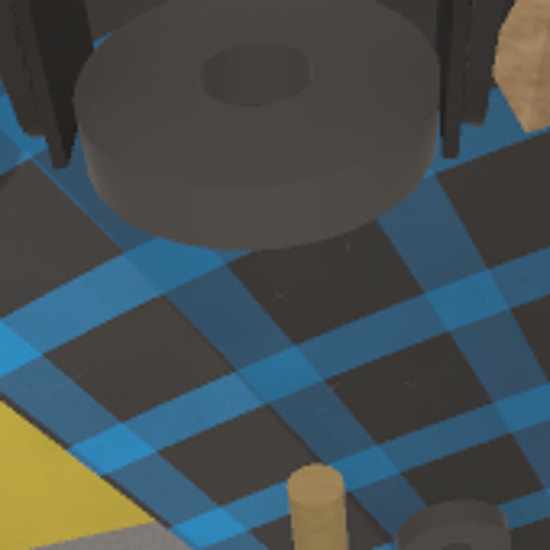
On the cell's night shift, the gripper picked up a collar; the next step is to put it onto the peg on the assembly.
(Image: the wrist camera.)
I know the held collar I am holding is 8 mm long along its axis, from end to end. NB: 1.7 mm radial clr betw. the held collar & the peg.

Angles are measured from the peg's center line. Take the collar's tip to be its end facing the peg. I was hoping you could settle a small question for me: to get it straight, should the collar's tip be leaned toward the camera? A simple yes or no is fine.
Yes
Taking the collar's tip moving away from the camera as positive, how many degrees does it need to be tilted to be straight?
-7.5°
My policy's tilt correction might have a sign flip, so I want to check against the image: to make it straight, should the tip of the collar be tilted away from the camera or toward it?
The tip should be tilted toward the camera.
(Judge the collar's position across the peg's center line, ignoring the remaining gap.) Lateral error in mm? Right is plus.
-2.2 mm
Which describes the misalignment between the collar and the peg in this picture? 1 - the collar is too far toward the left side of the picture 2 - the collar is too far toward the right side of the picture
1
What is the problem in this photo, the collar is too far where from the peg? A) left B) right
A
